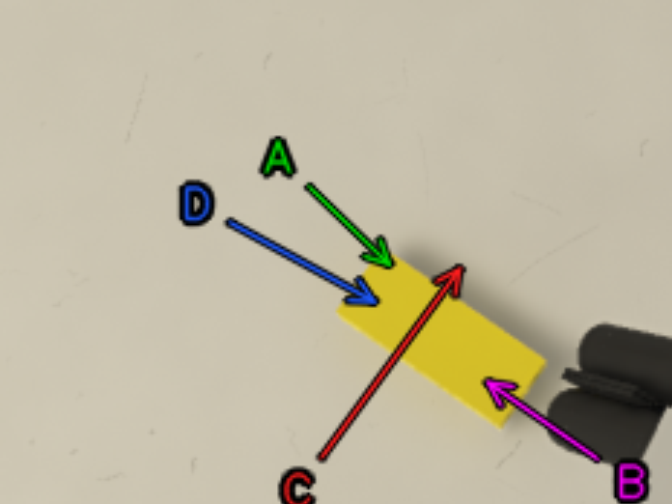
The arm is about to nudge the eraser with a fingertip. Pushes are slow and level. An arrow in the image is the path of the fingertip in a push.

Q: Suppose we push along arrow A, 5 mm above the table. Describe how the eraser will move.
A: It slides along with almost no turn.
